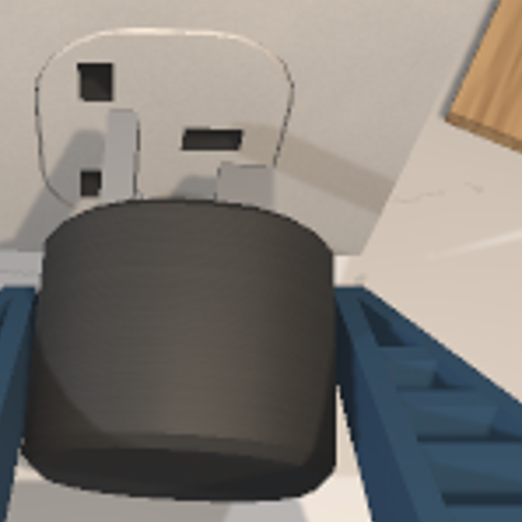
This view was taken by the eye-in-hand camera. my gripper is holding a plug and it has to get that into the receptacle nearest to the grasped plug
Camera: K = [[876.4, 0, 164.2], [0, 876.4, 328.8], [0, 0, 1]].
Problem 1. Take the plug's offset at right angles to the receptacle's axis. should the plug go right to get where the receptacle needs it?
no
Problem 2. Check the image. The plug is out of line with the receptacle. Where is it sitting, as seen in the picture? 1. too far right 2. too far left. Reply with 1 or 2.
1
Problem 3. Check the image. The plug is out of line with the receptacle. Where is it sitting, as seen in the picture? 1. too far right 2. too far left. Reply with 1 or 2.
1
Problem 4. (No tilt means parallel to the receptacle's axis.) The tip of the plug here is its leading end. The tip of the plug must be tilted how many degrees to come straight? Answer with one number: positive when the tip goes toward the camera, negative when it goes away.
-9°
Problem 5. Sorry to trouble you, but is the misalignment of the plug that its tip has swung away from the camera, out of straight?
No
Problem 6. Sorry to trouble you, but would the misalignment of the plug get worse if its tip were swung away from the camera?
No
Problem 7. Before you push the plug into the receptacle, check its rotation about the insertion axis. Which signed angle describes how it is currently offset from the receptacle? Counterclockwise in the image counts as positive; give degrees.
+4°
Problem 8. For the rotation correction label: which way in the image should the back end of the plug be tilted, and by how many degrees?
Right, 6°
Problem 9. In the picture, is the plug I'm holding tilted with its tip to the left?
No
